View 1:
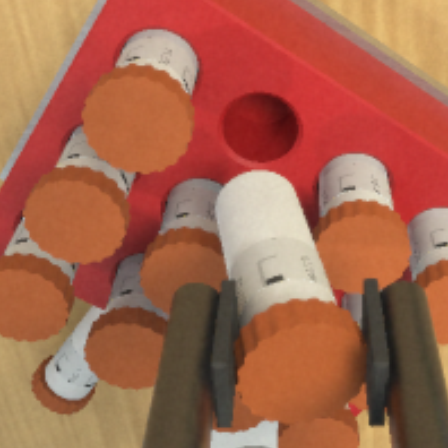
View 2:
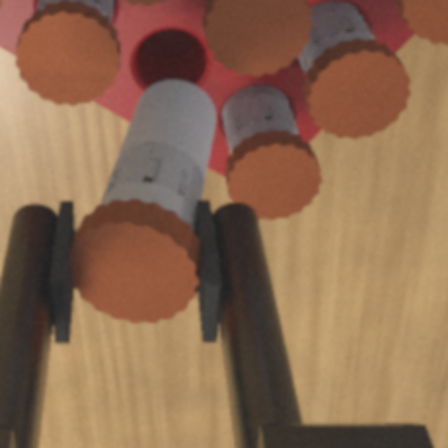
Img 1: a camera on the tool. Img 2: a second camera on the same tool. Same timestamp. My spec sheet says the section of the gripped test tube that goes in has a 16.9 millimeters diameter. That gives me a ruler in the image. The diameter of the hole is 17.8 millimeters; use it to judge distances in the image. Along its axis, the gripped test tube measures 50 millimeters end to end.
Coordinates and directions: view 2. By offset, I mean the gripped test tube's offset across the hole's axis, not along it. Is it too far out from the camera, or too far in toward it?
Too far in toward the camera, 2.6 mm.

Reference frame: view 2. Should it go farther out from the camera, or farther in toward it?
Farther out from the camera, 2.6 mm.

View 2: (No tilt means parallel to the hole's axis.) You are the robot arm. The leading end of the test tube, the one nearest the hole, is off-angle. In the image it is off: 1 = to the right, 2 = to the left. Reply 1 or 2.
1

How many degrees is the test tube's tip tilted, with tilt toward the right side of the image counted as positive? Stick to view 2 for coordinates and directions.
11°
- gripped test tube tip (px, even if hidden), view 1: (255, 204)
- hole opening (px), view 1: (260, 131)
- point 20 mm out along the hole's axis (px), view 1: (256, 174)
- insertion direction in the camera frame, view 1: [-0.01, -0.54, 0.84]
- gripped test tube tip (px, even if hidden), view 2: (176, 113)
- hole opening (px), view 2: (170, 63)
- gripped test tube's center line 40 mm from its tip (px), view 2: (142, 235)
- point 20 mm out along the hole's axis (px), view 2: (174, 106)
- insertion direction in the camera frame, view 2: [-0.01, -0.55, 0.84]
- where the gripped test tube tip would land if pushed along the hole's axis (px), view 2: (171, 54)
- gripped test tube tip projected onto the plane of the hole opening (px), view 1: (260, 141)
